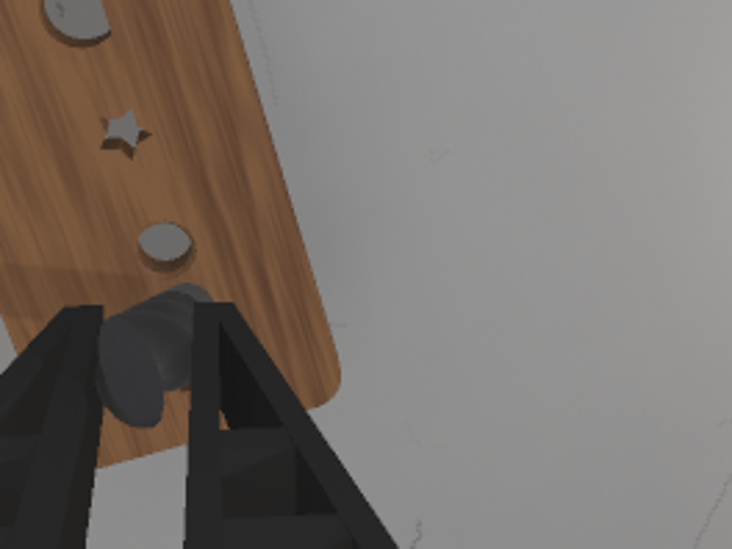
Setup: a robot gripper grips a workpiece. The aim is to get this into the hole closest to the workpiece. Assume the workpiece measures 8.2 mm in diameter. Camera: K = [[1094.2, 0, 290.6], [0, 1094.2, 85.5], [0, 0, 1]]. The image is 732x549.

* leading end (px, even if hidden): [186, 311]
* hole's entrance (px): [163, 250]
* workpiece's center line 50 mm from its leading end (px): [163, 337]
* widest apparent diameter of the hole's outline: 55 px
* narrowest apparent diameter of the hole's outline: 49 px
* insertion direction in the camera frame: [-0.07, -0.30, 0.95]
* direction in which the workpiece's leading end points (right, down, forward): [-0.05, 0.15, 0.99]
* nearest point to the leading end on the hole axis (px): [160, 291]
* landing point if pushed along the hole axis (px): [188, 270]
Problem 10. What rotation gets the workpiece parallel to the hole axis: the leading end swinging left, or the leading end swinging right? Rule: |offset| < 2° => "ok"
left
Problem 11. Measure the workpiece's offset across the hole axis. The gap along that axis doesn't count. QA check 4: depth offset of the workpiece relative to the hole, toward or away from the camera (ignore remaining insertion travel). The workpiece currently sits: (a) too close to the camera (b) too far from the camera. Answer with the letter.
b
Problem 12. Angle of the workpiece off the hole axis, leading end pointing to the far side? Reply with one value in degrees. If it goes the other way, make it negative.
26
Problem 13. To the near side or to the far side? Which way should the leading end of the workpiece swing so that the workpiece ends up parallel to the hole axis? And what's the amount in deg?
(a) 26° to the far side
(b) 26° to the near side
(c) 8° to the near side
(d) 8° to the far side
b
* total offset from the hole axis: 5.1 mm
